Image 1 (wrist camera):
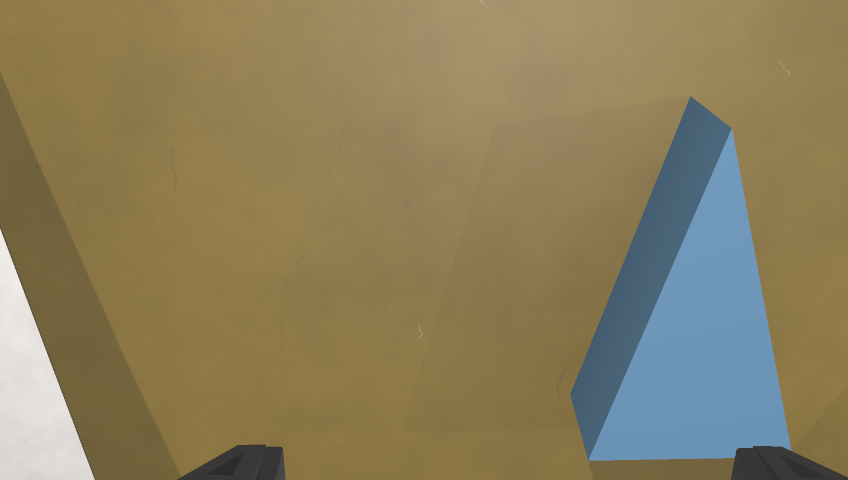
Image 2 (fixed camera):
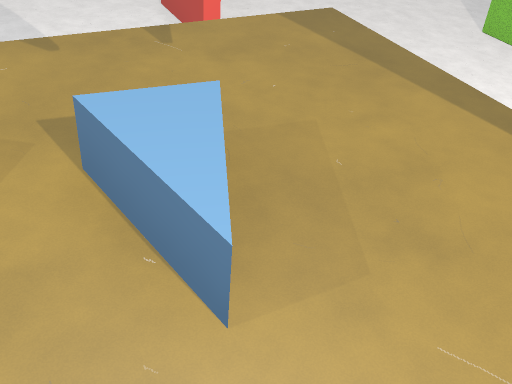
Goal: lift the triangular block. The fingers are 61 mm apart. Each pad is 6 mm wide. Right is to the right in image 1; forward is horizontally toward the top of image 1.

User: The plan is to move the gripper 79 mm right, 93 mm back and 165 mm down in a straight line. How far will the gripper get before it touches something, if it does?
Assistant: About 183 mm
